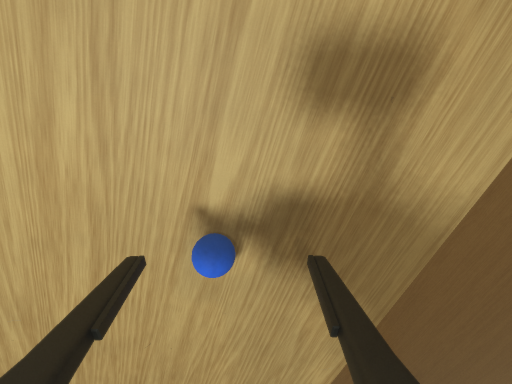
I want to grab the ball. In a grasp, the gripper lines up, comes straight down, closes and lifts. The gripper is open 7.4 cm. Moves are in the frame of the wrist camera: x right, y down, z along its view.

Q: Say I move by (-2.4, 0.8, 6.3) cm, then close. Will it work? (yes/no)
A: yes
